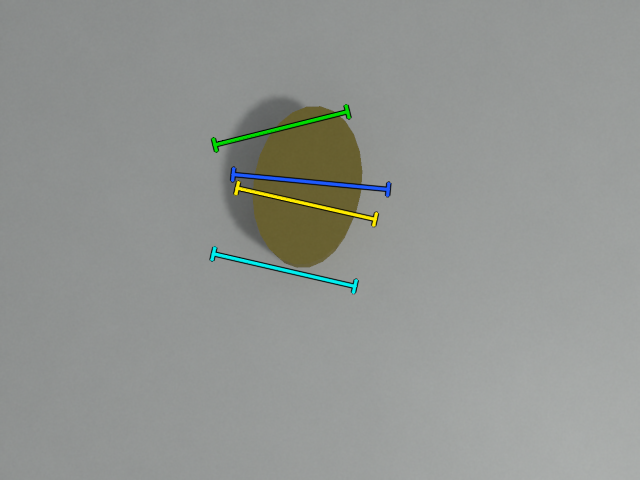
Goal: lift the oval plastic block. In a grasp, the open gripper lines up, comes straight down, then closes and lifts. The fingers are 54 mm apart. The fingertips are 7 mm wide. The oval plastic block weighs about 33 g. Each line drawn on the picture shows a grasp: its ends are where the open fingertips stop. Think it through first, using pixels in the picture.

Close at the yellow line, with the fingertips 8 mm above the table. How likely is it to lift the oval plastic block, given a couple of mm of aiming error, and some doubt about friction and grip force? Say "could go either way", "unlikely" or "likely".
Open fingertips: [237, 188] and [375, 219]
Way in: clear.
The fingers overlap it by 13 mm from their tips.
Width at the pads: 38 mm
Once gripped, the pads press on it head-on.
Weight: about 33 g
Center of mass: [308, 190], 5 mm horizontally from the middle of where it's gripped
The pads can hold that.
Answer: likely
